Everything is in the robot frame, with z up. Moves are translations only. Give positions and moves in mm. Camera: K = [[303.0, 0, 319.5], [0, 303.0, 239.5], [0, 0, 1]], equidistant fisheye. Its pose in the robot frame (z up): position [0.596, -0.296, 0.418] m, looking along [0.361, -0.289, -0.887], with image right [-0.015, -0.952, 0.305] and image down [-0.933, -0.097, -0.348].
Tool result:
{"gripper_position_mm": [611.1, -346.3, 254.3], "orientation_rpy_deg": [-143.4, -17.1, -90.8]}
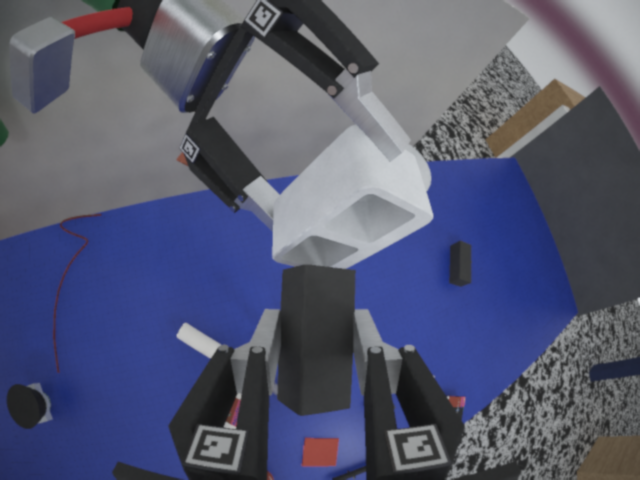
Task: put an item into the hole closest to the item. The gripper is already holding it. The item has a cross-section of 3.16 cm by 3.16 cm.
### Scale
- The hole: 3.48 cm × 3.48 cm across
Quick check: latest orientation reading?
[-143.4, -17.1, -90.8]
